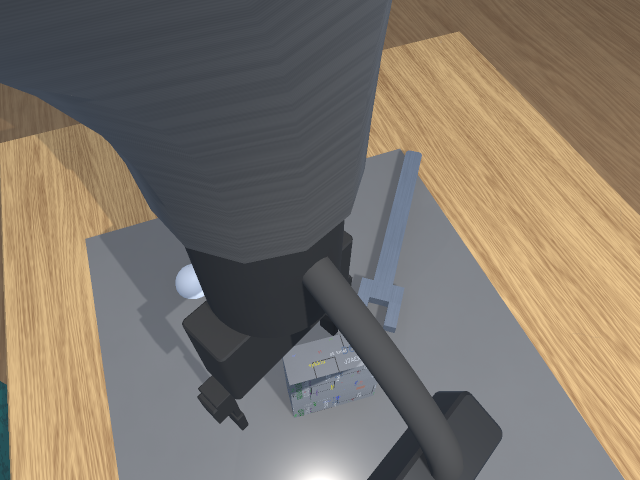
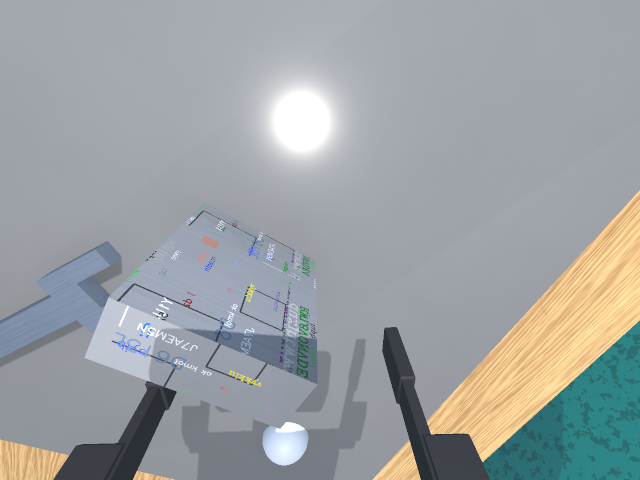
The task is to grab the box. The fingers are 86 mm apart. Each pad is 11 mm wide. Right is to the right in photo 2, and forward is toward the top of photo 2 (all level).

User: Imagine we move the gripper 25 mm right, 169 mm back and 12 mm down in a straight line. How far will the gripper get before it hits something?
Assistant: All the way
